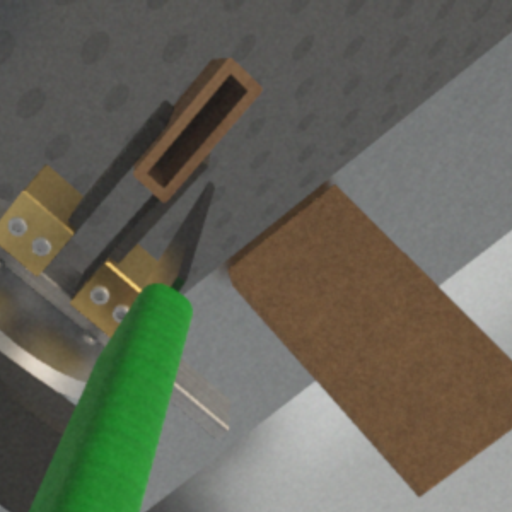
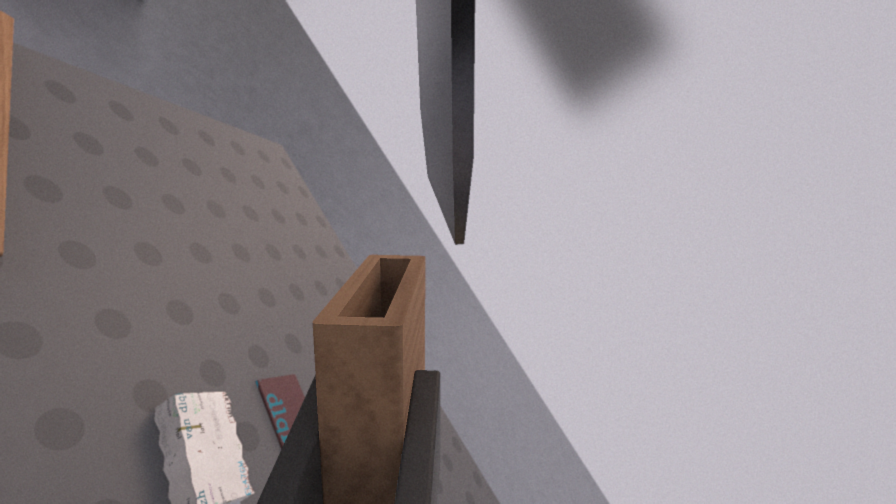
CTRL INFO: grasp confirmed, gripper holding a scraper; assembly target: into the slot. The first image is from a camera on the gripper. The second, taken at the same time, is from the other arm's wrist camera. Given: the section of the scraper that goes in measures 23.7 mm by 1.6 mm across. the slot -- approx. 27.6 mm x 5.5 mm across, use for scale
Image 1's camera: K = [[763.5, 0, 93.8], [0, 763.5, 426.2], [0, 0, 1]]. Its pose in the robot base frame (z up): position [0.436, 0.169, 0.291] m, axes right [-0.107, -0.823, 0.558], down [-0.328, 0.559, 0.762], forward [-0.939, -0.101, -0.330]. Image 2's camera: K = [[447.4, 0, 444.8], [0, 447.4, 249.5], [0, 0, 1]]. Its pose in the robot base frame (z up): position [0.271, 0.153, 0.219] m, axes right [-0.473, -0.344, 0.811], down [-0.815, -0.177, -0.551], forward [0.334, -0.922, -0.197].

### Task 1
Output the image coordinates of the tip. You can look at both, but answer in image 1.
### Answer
[185, 220]
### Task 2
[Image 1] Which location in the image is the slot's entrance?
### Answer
[196, 133]
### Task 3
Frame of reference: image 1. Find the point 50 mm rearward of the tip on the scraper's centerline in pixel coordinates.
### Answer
[148, 322]
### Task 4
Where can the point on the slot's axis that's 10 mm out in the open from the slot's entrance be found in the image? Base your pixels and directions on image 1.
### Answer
[199, 137]
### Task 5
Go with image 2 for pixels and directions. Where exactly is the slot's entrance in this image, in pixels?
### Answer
[381, 281]
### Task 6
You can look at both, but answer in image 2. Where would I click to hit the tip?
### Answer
[442, 204]
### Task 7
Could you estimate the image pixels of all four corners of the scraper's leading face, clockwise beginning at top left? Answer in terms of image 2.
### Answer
[427, 176], [433, 176], [464, 243], [454, 244]
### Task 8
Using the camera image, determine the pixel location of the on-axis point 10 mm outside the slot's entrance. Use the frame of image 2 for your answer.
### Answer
[380, 214]
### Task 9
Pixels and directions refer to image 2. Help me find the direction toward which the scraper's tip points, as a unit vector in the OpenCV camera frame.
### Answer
[0.02, 0.89, 0.45]
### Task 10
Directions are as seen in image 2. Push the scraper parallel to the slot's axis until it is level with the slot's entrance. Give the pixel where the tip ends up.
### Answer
[441, 321]
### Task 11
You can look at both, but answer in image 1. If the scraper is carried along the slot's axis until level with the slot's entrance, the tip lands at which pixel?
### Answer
[183, 210]
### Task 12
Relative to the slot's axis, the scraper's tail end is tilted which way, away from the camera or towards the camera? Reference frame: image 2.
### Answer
towards
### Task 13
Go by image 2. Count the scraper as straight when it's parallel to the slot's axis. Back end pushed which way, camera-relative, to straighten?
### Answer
Away from the camera.
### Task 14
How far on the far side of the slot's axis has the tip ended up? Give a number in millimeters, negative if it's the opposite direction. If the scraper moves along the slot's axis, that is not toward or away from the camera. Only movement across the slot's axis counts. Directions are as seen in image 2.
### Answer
-15
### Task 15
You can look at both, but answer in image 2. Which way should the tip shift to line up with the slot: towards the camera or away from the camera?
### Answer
away
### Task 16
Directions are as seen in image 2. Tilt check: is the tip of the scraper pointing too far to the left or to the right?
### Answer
right
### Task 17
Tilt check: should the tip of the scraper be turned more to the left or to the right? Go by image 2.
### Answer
left
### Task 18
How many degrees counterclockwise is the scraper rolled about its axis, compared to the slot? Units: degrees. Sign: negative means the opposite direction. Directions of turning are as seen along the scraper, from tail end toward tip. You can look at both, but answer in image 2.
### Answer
+11
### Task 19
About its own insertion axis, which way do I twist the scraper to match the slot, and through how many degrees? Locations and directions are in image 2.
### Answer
Clockwise, through 11 degrees.
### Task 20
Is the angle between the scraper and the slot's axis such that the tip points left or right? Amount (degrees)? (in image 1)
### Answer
right, 10°
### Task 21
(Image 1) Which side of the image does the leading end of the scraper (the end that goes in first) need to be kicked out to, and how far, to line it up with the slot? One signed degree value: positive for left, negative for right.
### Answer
10°
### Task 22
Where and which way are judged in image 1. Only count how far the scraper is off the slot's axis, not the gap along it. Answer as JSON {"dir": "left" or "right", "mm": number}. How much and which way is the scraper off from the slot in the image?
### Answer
{"dir": "left", "mm": 2}
